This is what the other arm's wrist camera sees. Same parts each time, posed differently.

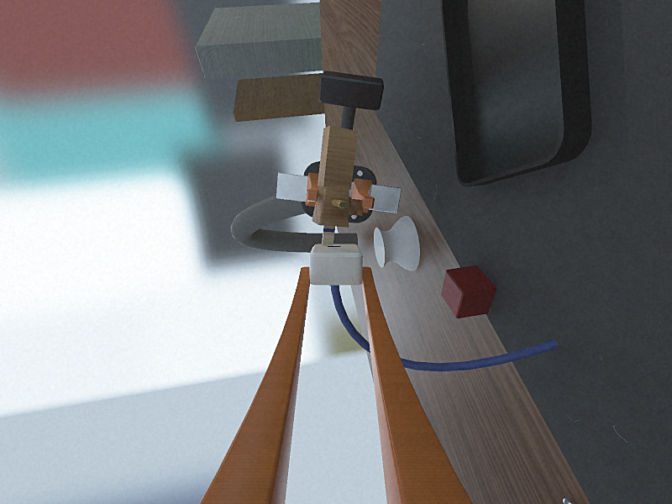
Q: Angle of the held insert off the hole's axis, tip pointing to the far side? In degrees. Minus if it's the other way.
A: 1.6
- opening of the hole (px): (334, 246)
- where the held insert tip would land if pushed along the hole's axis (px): (327, 247)

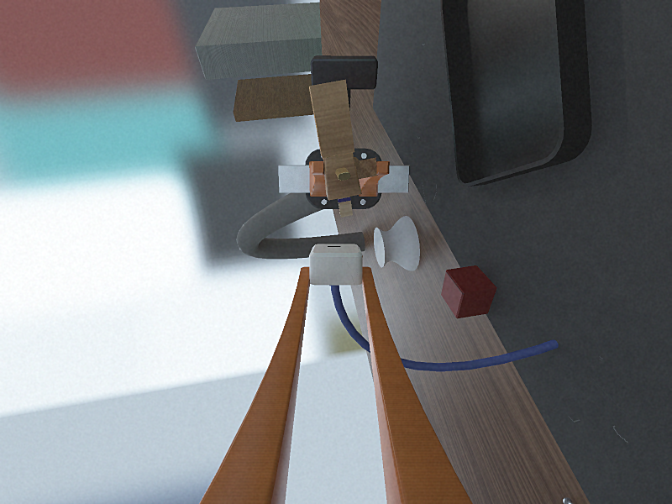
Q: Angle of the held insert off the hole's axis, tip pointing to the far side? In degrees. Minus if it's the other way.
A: 16.1
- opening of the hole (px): (334, 246)
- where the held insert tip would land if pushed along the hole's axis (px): (346, 249)

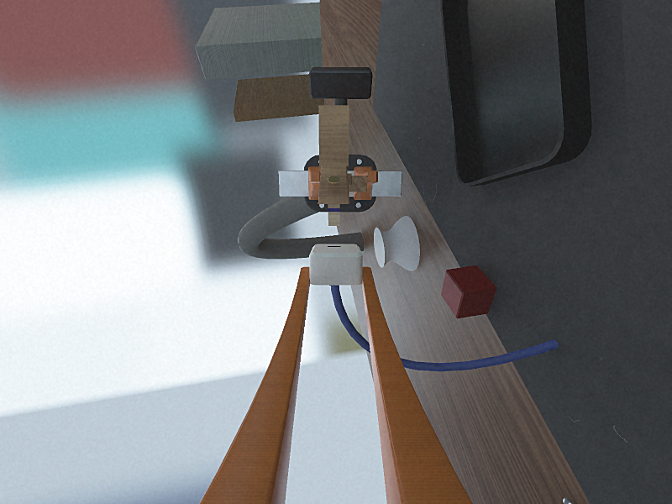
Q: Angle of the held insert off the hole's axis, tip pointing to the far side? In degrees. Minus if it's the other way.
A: 0.0
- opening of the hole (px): (334, 246)
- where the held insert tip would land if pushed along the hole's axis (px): (334, 246)

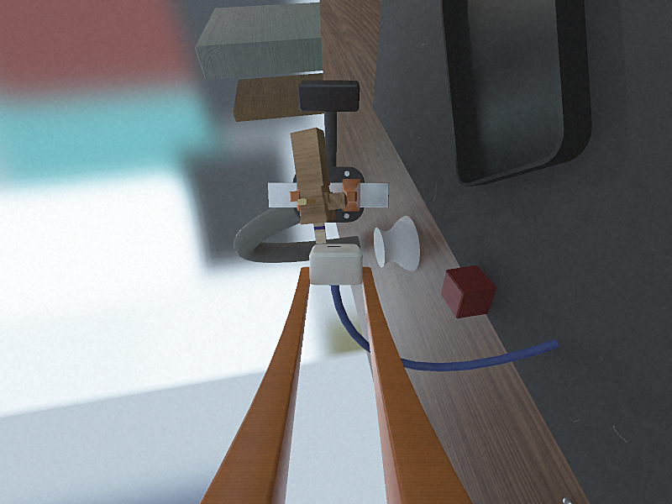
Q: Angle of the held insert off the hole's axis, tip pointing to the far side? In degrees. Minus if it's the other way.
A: -1.1
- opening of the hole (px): (334, 246)
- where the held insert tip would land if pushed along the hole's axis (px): (321, 245)

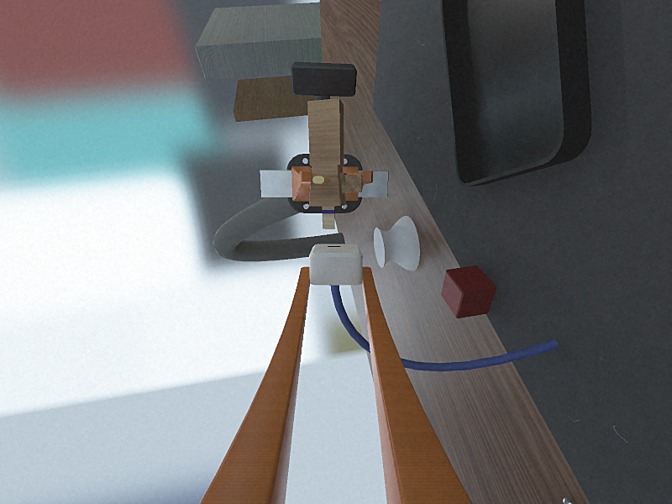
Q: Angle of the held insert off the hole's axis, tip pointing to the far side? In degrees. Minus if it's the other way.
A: 0.5
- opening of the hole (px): (334, 246)
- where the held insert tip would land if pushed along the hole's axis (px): (328, 249)

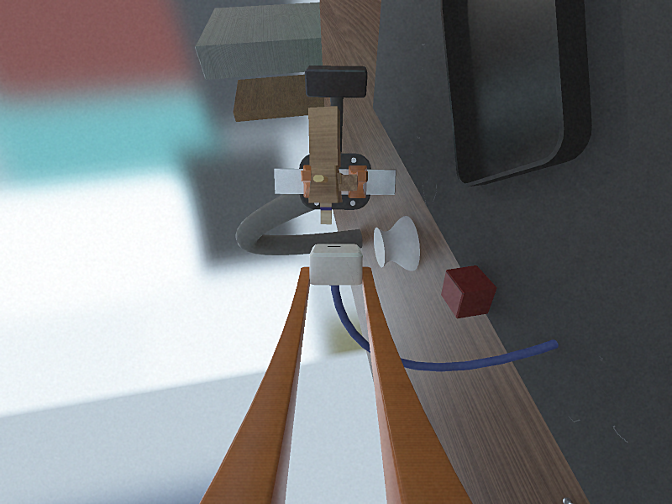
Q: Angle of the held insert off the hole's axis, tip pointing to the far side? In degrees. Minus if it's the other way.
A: -0.8
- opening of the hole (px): (334, 246)
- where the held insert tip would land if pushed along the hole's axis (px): (326, 245)

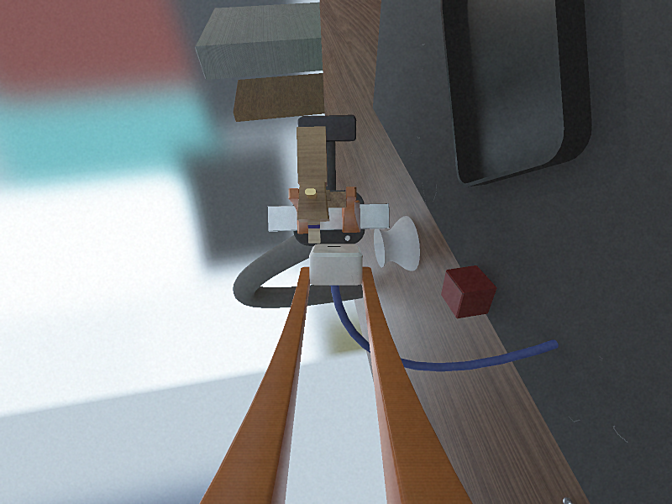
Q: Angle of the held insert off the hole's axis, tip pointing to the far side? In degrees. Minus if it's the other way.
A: -11.0
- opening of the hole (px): (334, 246)
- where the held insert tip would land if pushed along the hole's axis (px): (314, 248)

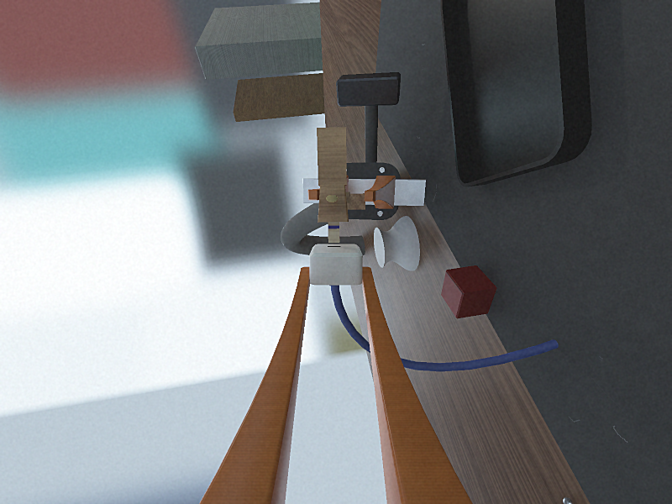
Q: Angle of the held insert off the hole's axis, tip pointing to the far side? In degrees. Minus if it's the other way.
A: -1.9
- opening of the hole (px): (334, 246)
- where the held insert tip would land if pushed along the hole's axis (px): (334, 245)
